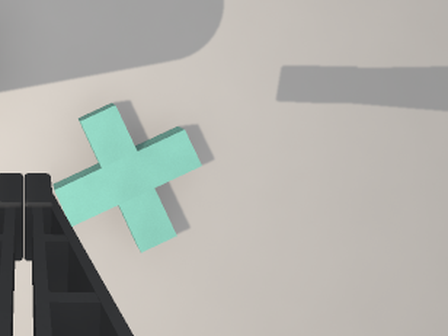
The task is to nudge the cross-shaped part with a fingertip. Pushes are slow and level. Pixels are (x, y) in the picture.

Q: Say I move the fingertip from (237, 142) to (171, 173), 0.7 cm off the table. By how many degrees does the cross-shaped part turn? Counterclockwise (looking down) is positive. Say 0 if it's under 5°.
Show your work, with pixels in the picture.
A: In the picture, it goes mostly left.
The center of mass is at (125, 175).
The push's line passes below the center of mass.
Pushing left, below the center of mass, turns it clockwise.
Answer: -10
